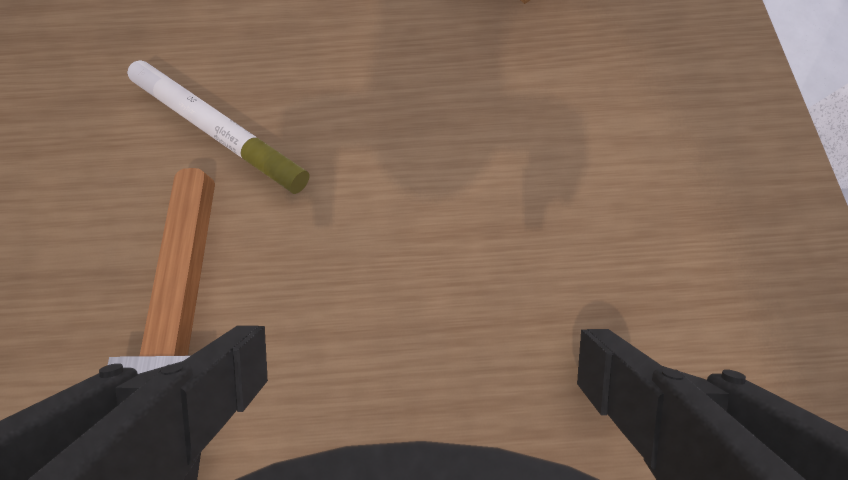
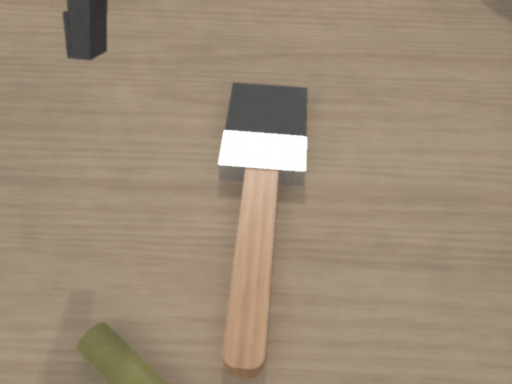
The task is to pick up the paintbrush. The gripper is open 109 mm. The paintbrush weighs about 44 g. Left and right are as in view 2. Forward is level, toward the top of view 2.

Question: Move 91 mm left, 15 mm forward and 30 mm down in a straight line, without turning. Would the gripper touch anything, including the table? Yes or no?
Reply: No
